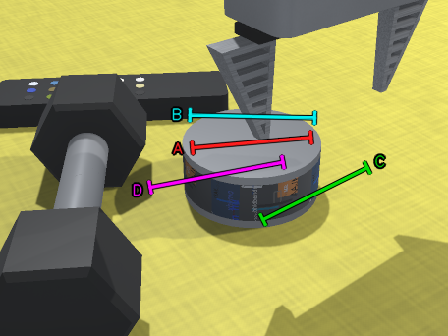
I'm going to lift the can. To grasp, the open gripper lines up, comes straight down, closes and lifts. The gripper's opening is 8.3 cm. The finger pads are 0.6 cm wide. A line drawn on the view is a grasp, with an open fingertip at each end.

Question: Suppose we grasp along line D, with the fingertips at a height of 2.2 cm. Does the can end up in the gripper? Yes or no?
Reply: No
